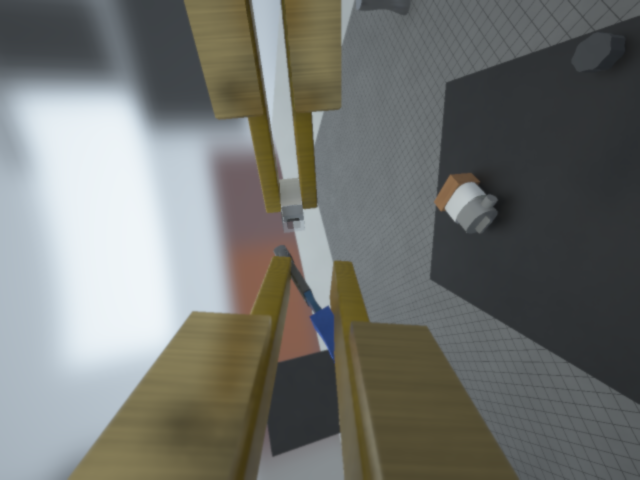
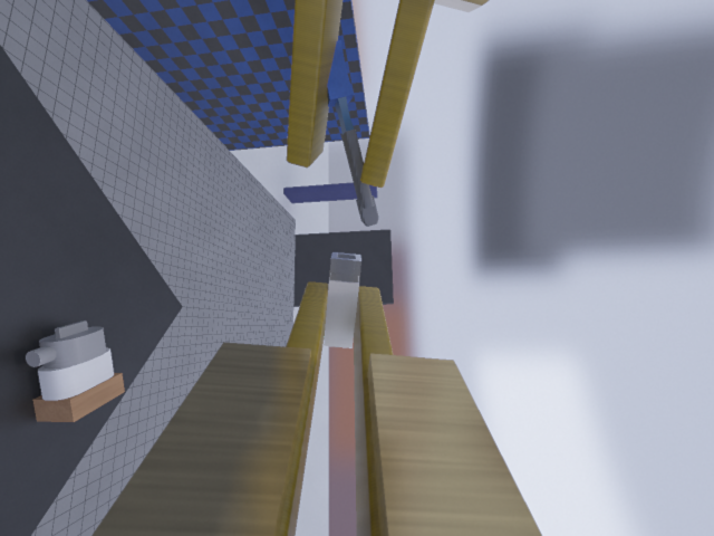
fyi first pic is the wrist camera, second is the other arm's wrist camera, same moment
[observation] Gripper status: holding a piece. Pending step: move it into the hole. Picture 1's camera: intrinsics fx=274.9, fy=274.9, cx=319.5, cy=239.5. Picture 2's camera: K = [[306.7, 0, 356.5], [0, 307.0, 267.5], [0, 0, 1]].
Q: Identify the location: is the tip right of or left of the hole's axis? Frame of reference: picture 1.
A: Left

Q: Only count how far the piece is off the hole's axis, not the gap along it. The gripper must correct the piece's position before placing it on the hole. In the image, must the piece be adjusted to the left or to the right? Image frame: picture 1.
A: To the right

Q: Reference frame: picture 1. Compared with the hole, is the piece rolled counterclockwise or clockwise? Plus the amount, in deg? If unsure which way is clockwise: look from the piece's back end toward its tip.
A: 9 degrees counterclockwise

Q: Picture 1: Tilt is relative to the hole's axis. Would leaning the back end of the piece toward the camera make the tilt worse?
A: Yes

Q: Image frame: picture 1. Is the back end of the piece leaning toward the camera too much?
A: Yes

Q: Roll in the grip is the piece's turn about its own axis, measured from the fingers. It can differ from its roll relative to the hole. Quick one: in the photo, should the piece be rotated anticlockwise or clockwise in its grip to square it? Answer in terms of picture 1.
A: It should be rotated clockwise in its grip.

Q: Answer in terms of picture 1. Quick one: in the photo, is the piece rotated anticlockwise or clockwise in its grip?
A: It's rotated anticlockwise in its grip.

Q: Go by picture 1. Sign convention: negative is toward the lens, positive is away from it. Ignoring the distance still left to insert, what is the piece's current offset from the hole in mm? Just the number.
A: 5.2

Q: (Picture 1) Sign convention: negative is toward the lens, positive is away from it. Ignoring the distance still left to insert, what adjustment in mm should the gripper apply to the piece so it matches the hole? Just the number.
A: -5.2

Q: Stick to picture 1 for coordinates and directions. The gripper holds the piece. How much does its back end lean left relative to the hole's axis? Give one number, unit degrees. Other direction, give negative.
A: -21
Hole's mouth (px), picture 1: [293, 223]
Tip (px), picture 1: [279, 249]
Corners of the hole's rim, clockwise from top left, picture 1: [286, 219], [299, 217], [300, 227], [287, 229]
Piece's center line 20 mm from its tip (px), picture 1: [297, 278]
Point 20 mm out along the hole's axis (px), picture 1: [296, 253]
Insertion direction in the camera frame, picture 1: [-0.13, -0.69, 0.72]
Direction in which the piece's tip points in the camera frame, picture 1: [-0.47, -0.58, 0.67]
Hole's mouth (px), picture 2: [346, 256]
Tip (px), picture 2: [371, 224]
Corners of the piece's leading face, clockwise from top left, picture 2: [365, 225], [375, 222], [377, 223], [367, 226]
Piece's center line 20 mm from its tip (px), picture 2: [356, 168]
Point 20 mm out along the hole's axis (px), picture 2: [352, 198]
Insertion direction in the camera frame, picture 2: [-0.10, 0.96, 0.25]
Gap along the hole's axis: 11.4 mm
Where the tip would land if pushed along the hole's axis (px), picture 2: [367, 255]
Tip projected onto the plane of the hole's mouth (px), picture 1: [278, 232]

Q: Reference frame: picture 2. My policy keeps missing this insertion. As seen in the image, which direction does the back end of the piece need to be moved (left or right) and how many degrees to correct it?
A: Right, 21 degrees

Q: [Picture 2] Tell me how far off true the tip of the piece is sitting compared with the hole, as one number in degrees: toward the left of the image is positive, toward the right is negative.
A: -21°
